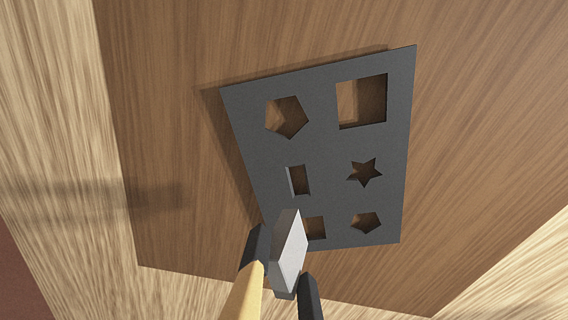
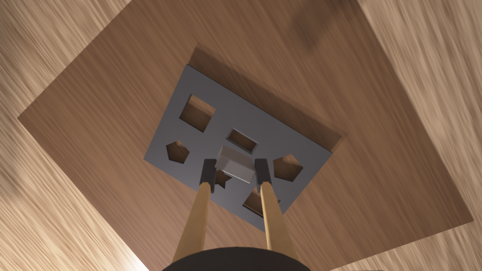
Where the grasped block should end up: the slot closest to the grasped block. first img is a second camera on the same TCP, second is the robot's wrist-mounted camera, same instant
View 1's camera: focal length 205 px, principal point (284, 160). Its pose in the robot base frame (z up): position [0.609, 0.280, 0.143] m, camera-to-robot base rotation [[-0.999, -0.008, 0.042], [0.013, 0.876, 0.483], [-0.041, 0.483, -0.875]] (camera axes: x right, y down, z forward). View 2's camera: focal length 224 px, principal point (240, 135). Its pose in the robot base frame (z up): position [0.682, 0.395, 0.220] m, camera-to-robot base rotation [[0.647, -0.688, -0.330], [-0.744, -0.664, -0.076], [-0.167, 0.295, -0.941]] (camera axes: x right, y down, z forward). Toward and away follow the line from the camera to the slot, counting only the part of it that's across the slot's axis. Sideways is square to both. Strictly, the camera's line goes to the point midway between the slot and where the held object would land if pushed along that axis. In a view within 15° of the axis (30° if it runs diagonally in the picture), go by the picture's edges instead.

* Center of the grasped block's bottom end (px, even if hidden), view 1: (296, 226)
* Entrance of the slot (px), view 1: (298, 182)
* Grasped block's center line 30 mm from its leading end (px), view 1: (280, 270)
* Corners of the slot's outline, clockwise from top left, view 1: (288, 168), (302, 166), (308, 195), (294, 196)
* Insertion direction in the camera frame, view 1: [0.04, -0.48, 0.87]
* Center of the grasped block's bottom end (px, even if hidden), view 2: (234, 156)
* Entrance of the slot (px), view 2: (242, 141)
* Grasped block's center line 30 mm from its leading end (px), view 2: (235, 167)
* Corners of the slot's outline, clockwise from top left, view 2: (233, 129), (256, 143), (251, 152), (227, 138)
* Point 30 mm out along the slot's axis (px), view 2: (236, 152)
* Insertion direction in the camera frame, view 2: [0.17, -0.29, 0.94]
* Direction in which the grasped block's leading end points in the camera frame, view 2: [-0.04, -0.15, 0.99]
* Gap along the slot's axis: 44.8 mm
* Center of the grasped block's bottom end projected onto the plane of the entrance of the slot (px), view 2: (243, 139)
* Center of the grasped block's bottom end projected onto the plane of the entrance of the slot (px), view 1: (295, 182)
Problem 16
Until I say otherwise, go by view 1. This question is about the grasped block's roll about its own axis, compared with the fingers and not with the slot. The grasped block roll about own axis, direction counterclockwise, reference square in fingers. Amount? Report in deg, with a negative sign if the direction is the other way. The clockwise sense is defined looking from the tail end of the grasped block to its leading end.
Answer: -26
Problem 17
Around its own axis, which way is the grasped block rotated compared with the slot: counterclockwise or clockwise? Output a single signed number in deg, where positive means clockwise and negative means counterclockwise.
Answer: -4
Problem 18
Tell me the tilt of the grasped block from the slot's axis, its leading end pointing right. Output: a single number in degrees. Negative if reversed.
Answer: 14
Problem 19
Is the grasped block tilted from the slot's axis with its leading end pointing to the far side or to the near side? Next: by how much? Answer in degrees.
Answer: Far side, 4°
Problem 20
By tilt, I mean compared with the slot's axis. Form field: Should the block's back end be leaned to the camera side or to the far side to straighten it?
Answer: The back end should be leaned 4° to the far side.
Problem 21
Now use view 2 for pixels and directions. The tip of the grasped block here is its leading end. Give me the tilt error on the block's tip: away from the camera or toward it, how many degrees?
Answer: Away from the camera, 13°
